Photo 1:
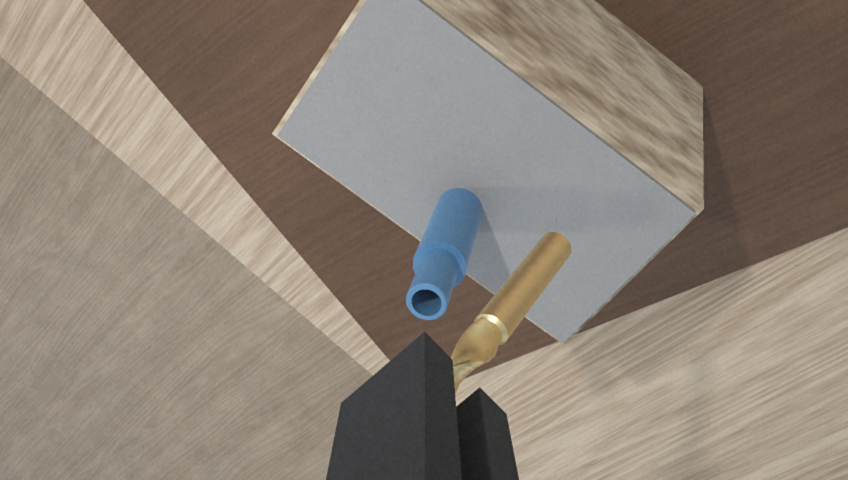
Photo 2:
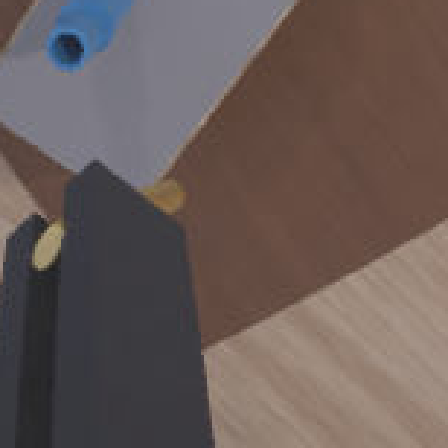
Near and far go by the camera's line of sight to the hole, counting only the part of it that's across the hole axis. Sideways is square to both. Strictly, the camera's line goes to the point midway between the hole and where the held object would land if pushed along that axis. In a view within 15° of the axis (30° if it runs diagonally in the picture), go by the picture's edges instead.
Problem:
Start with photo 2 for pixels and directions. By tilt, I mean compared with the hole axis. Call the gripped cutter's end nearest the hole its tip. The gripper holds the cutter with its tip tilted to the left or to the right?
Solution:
The tip is tilted to the right.
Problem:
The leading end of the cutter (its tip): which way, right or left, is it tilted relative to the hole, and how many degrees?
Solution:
Right, 15°
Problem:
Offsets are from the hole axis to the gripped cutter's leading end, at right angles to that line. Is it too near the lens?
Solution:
No
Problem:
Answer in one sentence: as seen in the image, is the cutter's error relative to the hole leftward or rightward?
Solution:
Its error is rightward.
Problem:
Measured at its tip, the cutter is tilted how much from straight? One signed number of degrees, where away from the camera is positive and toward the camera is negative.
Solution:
+15°
